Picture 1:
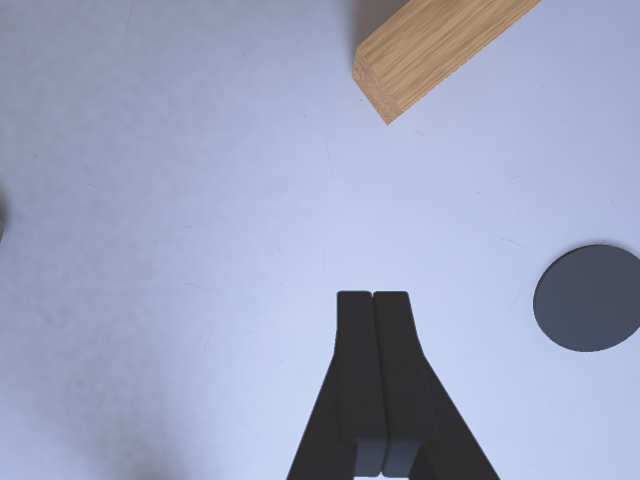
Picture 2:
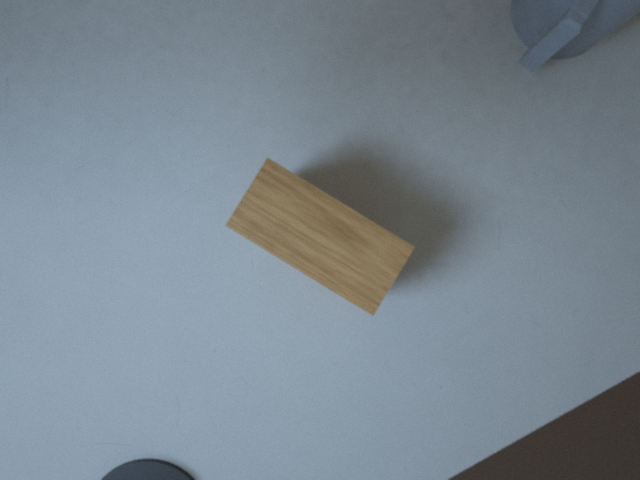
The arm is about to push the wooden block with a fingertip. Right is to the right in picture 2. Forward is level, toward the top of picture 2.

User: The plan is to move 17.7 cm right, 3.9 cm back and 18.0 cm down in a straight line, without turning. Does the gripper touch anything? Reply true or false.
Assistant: true
